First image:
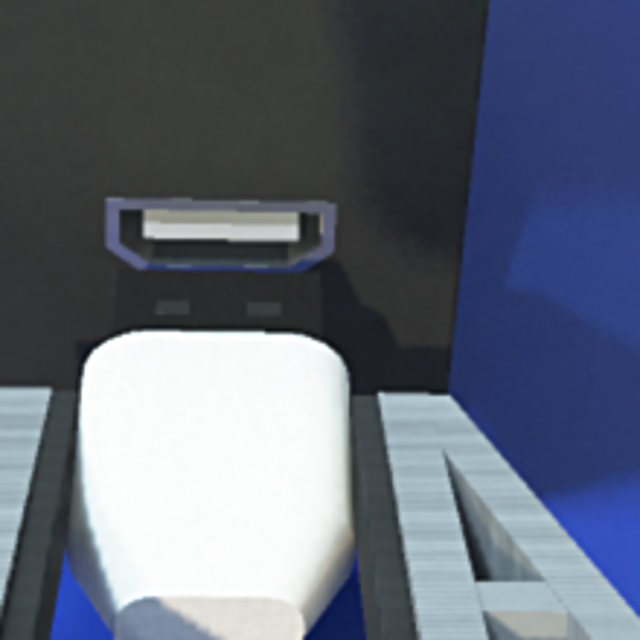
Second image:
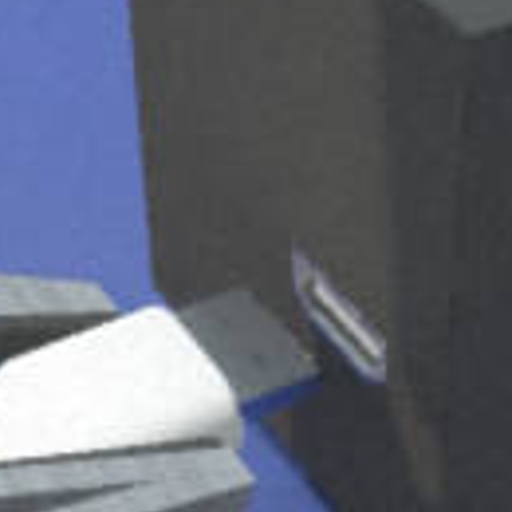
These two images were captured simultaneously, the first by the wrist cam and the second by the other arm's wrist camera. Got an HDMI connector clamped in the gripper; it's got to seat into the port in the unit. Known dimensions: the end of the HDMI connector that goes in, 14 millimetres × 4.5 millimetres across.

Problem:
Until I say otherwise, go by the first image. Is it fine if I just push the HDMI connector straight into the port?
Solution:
Yes. It's lined up and straight, so push it straight in.
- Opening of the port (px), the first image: (220, 238)
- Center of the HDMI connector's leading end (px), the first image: (218, 293)
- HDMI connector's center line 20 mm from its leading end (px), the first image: (213, 498)
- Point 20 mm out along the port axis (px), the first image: (216, 430)
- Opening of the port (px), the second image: (338, 322)
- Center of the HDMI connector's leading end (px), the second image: (283, 344)
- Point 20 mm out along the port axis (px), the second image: (152, 397)
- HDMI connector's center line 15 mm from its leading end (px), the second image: (141, 401)
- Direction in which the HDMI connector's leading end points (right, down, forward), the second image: [0.85, -0.38, 0.37]
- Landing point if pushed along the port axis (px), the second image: (338, 322)
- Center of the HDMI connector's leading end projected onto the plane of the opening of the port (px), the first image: (220, 238)
